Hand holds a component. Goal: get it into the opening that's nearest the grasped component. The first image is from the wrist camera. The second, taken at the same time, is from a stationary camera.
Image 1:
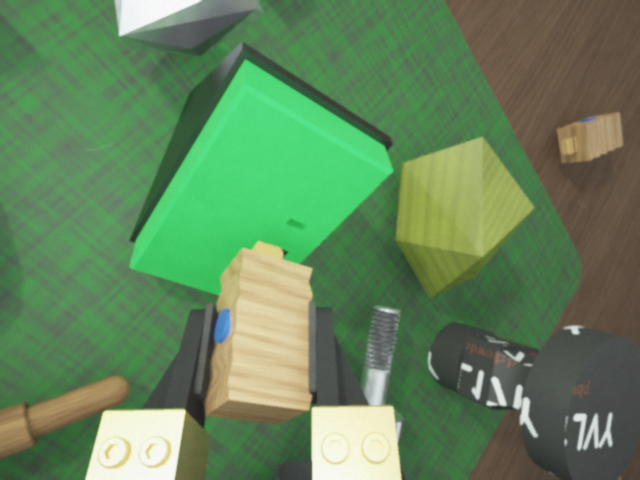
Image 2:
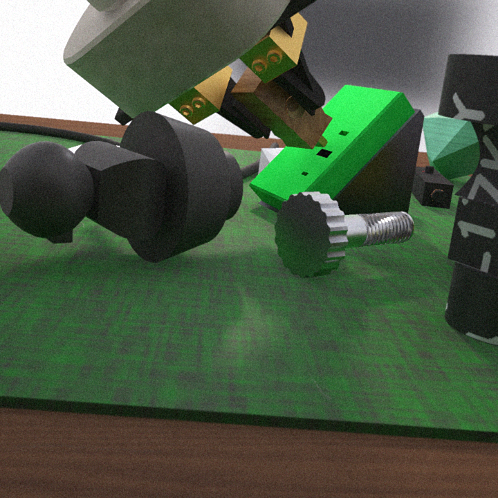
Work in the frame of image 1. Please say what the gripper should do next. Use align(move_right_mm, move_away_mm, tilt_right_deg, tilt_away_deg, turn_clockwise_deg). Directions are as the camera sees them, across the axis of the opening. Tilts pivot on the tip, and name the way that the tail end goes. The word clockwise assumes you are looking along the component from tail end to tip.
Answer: align(1.6, 4.3, 5, -8, 6)
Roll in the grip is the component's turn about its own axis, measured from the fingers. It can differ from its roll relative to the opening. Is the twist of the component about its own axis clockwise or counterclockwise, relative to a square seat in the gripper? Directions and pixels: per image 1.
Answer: clockwise
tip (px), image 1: (267, 246)
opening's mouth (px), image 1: (272, 250)
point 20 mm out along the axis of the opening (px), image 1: (275, 303)
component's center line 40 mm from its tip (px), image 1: (258, 380)
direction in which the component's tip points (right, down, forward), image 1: [-0.02, -0.81, 0.58]
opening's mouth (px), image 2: (324, 153)
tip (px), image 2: (321, 144)
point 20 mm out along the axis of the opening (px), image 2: (300, 121)
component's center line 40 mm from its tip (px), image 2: (263, 89)
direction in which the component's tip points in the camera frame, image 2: [0.68, 0.52, 0.52]
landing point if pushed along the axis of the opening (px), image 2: (324, 147)
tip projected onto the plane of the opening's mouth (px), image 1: (267, 241)
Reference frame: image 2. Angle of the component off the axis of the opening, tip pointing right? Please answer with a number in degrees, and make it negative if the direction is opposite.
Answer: 8
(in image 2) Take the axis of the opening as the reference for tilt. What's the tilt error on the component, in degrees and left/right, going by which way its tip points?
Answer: 8° right
